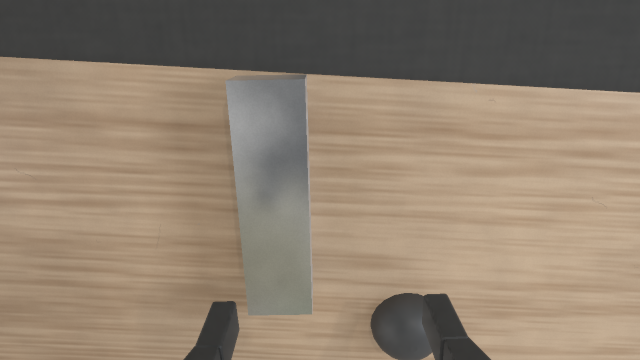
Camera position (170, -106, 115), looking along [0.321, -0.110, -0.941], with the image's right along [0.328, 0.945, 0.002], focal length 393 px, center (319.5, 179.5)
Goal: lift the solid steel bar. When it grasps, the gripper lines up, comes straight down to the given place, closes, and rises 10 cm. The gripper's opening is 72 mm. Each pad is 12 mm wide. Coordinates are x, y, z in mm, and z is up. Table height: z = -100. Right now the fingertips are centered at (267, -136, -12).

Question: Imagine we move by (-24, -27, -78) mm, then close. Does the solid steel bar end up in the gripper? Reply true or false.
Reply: true

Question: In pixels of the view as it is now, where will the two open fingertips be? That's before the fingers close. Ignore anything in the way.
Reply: (203, 205) and (330, 200)

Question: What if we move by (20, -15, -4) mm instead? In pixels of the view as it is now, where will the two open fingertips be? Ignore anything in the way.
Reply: (226, 355) and (397, 349)
